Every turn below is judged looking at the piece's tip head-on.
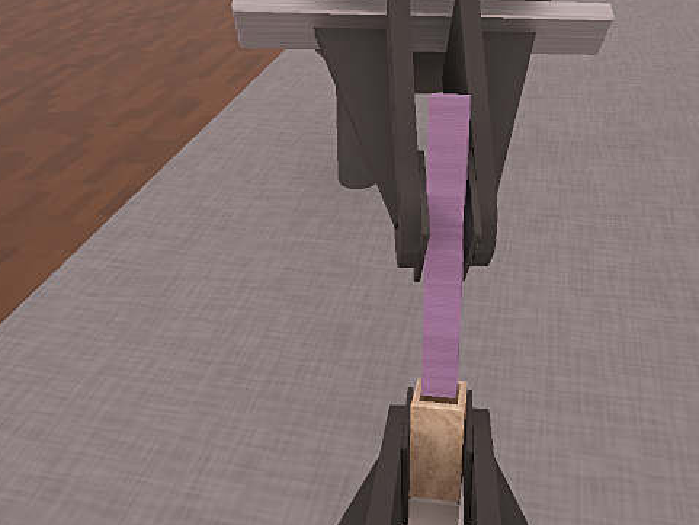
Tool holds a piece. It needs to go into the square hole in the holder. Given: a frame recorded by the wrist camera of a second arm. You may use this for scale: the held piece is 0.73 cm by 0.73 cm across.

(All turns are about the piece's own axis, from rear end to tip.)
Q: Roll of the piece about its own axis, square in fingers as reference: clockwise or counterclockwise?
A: Counterclockwise
